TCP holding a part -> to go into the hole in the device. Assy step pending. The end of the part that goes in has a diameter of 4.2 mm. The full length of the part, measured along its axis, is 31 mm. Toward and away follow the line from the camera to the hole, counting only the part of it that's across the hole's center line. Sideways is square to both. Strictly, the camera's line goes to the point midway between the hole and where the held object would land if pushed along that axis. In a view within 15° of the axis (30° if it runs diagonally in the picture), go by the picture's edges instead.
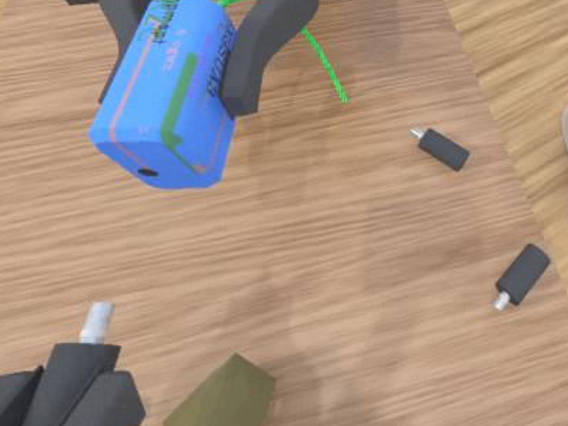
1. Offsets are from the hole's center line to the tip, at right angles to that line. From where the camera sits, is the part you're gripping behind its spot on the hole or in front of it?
In front
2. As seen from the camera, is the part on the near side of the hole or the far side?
near
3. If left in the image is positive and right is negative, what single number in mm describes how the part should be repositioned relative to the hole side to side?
+0.7 mm
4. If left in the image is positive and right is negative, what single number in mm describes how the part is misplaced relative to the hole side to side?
-0.7 mm
